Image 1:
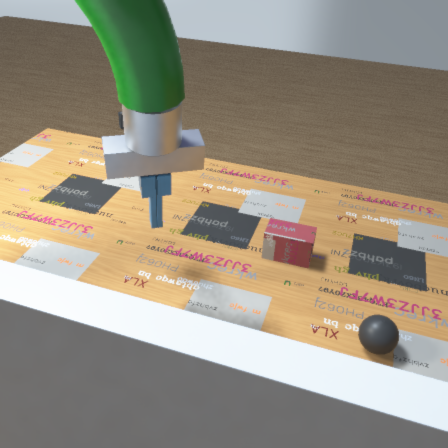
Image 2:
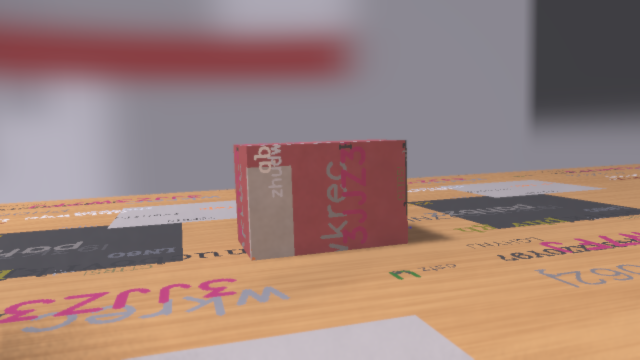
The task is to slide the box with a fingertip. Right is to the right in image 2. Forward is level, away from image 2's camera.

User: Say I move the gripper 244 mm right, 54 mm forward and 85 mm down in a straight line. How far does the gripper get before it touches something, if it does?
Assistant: All the way
